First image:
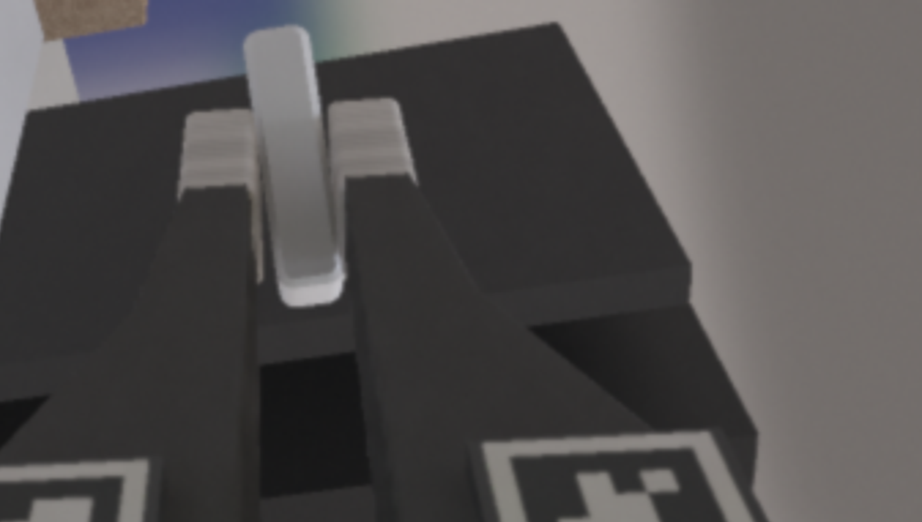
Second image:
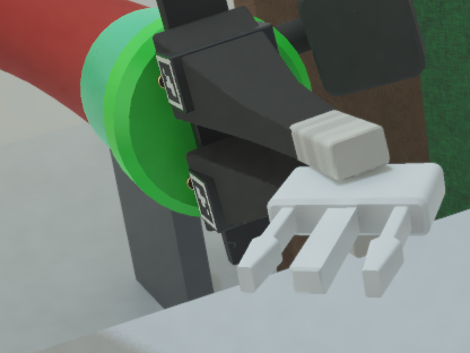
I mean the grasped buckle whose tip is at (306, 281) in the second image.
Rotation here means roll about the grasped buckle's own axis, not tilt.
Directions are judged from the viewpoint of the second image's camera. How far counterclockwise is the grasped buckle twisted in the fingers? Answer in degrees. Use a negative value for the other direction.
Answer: -5
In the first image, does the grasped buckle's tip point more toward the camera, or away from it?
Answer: Away
